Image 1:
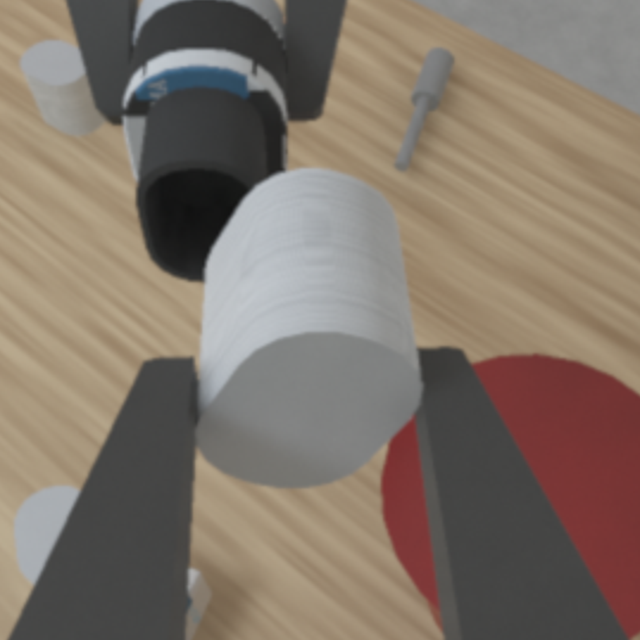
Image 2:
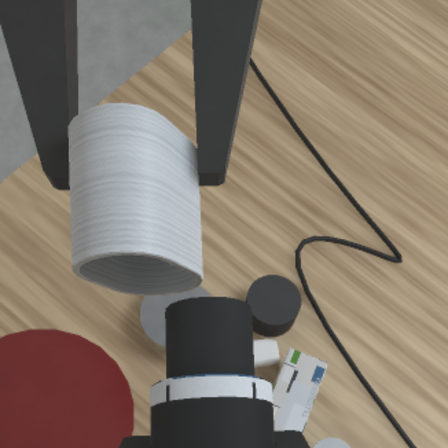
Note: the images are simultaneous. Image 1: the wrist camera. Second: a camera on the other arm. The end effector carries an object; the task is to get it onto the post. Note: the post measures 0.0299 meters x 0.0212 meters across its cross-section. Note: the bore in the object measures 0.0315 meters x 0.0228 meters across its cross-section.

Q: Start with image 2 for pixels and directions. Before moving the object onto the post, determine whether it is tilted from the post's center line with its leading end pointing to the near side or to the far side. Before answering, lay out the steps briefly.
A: Leading end at (140, 277)
30 mm back along its center line: (136, 161)
If it were straight, that would be at (139, 167)
The difference has a component of 6.9 px to the near side
At about 2.43 px/mm, that's 6.9 / 2.43 = 2.8 mm
Its rear end leans asin(2.8 / 30) = 5° that way, so its leading end points to the far side
Final answer: Far side

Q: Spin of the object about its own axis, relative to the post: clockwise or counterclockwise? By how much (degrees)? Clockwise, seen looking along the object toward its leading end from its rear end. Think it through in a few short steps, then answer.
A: Across its leading end, its midline runs from (100, 286) to (184, 266)
Matched to the post, that would run from (88, 278) to (192, 275)
So it's rolled about 30° clockwise
Final answer: 30 degrees clockwise

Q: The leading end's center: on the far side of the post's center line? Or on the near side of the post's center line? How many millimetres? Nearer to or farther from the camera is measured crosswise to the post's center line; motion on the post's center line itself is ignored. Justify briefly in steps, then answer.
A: Image 2: leading end at (140, 277), post at (208, 318)
Image 1: leading end at (300, 253), post at (203, 226)
Let g be the gap along the axis, d the offset away from image 2's camera, and s the offset to the right in image 2
s ≈ -16.8 mm
In image 2 it looks 10.7 mm out along the axis: 0.94 g - 0.33 d - 0.02 s = 10.7
In image 1 it looks 3.1 mm out along the axis: 0.72 g + 0.68 d + 0.15 s = 3.1
Solving: g = 10.2 mm, d = -2.5 mm
Final answer: 2.5 mm to the near side

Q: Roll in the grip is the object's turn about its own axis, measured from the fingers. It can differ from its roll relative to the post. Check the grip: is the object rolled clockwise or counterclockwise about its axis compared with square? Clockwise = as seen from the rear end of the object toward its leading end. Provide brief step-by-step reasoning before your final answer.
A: Across its leading end, its midline runs from (100, 286) to (184, 266)
Square in the fingers, that would run from (88, 278) to (192, 275)
So it's rolled about 30° clockwise
Final answer: Clockwise

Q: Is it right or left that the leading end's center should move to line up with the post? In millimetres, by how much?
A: 16.8 mm right

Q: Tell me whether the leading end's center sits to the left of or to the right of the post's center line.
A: Left
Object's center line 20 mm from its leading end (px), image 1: (304, 343)
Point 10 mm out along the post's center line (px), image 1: (200, 269)
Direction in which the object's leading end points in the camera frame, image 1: [-0.06, -0.71, 0.70]
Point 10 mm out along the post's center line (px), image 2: (207, 281)
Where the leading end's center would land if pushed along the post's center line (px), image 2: (141, 315)
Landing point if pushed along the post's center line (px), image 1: (299, 209)

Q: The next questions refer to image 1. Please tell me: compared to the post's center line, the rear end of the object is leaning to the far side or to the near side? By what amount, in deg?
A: 6 degrees to the near side

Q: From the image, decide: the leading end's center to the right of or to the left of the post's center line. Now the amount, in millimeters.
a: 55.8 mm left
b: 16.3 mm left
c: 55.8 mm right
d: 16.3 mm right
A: d

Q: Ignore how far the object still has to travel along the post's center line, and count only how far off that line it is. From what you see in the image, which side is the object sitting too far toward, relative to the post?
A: The right

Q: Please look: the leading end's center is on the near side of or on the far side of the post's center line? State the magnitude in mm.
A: 4.8 mm to the near side

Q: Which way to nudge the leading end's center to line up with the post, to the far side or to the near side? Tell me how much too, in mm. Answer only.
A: 4.8 mm to the far side
